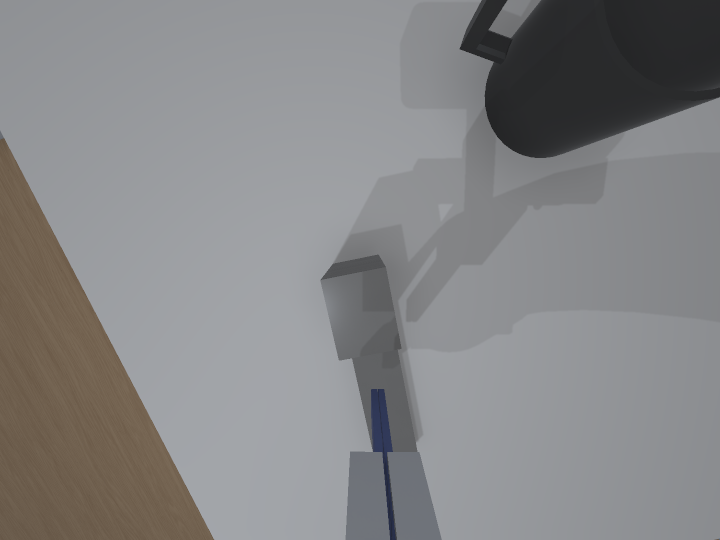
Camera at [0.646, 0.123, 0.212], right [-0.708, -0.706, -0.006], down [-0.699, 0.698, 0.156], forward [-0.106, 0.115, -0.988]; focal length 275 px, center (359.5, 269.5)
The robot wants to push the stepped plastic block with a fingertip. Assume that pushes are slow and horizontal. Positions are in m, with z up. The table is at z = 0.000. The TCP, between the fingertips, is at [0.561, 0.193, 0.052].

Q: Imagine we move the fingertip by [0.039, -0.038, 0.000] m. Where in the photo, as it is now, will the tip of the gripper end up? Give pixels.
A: [376, 318]

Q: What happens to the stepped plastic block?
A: It slides along with almost no turn.

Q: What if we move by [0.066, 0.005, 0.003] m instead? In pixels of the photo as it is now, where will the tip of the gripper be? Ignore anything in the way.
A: [295, 337]

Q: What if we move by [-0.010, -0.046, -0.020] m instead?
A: [432, 349]
